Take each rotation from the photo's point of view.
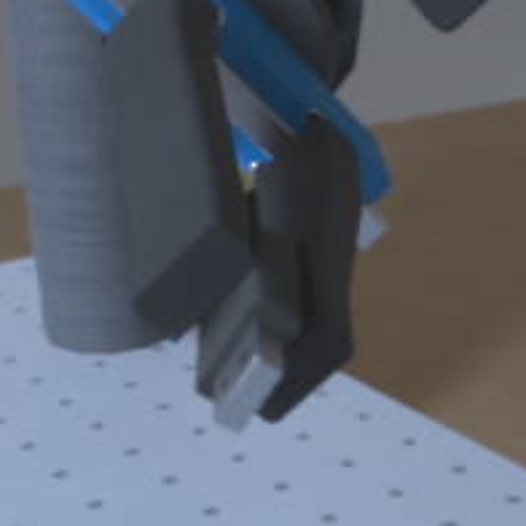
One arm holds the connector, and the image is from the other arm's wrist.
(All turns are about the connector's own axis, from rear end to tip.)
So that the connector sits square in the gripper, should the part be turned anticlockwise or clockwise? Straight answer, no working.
clockwise
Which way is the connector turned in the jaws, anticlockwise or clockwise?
anticlockwise
